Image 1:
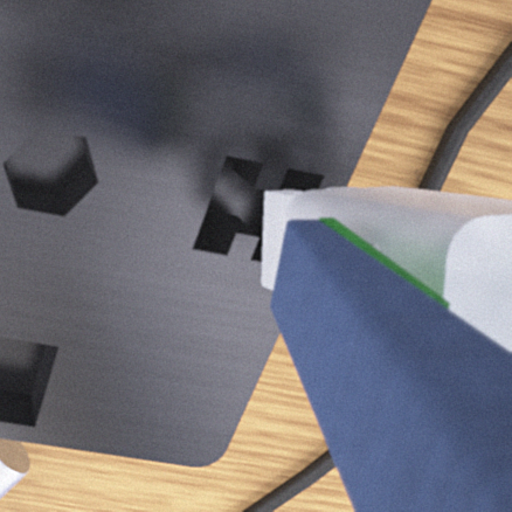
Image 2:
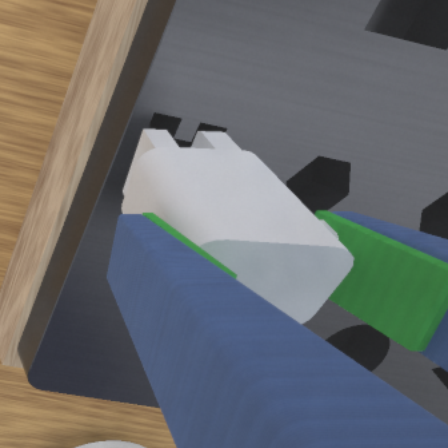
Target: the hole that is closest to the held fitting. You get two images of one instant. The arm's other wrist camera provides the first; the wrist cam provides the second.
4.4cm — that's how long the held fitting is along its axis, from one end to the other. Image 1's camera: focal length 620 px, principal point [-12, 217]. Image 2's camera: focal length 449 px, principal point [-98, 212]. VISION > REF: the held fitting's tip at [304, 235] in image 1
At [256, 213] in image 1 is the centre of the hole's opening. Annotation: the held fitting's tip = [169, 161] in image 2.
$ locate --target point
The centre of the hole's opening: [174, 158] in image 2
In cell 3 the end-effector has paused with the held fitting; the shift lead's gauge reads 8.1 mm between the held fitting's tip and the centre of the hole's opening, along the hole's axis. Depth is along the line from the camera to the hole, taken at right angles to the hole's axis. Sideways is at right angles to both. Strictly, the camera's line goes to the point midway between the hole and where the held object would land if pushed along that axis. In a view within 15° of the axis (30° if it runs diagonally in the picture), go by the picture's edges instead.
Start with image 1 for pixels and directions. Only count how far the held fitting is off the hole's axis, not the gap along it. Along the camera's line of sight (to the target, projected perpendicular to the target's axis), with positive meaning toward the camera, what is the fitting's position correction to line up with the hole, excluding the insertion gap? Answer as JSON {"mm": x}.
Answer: {"mm": 6}
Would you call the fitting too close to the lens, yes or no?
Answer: No
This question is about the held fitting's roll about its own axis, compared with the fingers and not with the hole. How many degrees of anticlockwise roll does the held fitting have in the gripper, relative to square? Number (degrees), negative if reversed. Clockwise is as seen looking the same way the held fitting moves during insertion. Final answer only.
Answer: +1.1
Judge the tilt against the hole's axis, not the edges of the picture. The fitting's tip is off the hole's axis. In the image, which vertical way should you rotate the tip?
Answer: Up
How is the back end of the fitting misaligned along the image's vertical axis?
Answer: Tilted up
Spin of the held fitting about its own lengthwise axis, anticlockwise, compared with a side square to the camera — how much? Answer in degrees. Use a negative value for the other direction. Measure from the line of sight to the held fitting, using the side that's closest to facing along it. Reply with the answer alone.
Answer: +16.3
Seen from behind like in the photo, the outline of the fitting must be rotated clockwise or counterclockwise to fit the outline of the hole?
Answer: clockwise
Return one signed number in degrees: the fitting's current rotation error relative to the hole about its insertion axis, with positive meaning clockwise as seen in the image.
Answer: -12.0
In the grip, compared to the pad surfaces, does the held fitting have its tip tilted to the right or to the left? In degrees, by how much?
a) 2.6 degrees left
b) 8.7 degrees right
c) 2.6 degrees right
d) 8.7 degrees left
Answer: d
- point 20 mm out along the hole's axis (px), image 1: [303, 256]
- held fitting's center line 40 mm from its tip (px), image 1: [500, 286]
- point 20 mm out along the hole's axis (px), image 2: [223, 182]
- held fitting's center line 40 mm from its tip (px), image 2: [240, 271]
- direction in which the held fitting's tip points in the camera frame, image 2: [0.13, -0.60, 0.79]
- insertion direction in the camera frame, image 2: [-0.02, -0.39, 0.92]
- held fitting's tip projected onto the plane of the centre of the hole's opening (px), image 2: [152, 153]
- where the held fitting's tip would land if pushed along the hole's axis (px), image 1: [285, 219]
